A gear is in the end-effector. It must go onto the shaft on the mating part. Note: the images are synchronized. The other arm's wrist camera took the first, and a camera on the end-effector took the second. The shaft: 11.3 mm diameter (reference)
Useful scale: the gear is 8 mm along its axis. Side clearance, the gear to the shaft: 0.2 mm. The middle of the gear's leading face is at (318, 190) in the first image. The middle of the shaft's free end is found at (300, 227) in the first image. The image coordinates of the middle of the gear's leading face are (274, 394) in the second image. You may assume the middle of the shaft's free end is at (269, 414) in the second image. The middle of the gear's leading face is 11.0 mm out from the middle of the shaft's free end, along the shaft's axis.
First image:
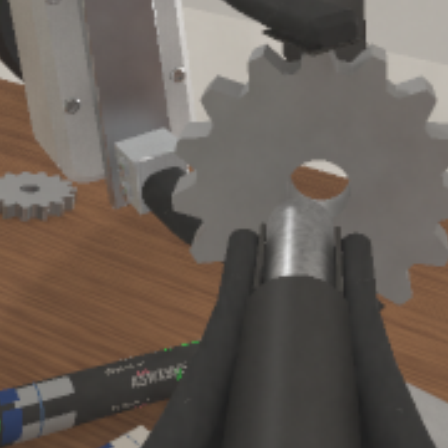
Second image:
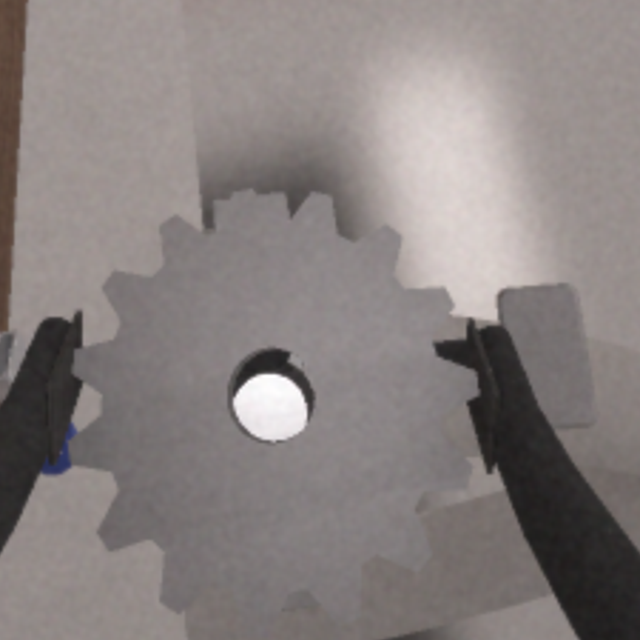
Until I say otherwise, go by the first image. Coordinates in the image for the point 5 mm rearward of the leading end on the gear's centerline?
(319, 178)
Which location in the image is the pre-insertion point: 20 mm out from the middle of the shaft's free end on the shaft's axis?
(302, 172)
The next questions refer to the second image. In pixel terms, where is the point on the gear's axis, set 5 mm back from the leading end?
(272, 394)
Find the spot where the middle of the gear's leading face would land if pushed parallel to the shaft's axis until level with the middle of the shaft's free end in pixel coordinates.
(274, 391)
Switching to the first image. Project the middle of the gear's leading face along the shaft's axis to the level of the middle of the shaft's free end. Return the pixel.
(318, 222)
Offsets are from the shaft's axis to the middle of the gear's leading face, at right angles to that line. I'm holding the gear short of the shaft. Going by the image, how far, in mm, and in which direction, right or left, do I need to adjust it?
3.1 mm, left
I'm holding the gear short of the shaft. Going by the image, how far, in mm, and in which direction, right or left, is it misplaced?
3.1 mm, right
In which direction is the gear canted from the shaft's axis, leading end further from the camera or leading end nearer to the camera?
nearer
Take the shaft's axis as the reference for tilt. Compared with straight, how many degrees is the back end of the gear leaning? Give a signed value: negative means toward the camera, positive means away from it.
+3°
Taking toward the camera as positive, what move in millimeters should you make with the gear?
-1.1 mm
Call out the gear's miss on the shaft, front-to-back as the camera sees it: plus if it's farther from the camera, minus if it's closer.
-1.1 mm
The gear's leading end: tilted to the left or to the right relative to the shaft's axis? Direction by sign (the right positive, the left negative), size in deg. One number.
-2
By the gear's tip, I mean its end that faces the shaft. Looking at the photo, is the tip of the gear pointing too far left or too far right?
It's pointing too far left.
